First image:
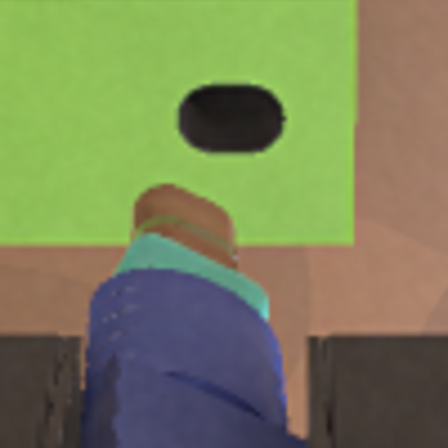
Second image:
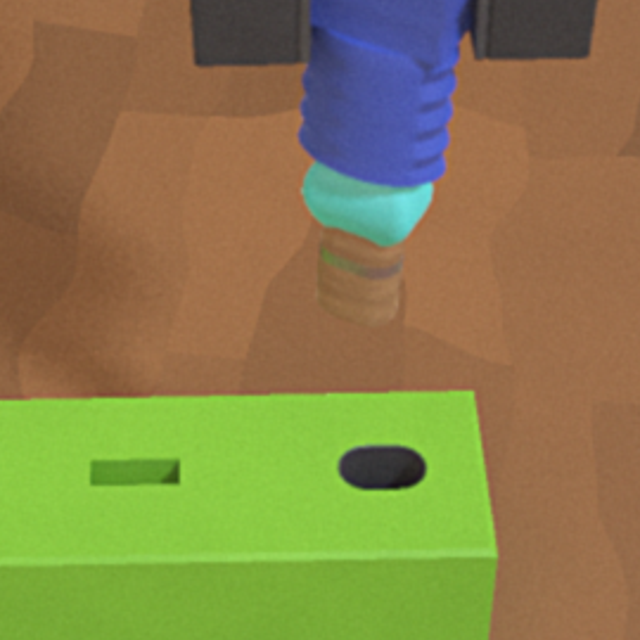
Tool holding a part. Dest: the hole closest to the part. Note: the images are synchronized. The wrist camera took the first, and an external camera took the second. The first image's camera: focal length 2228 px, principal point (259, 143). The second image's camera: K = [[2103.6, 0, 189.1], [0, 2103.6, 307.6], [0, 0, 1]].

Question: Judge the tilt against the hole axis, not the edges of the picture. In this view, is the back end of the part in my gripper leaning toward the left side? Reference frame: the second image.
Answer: No
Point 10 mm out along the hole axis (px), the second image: (385, 402)
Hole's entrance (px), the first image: (231, 119)
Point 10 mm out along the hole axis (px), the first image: (229, 160)
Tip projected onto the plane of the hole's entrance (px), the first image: (191, 116)
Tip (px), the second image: (356, 304)
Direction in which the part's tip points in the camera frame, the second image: [-0.02, 0.73, 0.69]
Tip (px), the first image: (183, 222)
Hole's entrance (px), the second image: (382, 467)
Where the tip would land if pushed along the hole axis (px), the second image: (349, 465)
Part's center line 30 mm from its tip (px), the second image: (379, 66)

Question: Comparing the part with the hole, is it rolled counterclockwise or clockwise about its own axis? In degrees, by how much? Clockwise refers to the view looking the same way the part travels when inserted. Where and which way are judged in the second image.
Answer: Clockwise, 29°

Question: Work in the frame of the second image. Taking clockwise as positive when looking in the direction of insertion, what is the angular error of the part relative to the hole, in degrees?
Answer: 29°
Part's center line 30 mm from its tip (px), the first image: (187, 402)
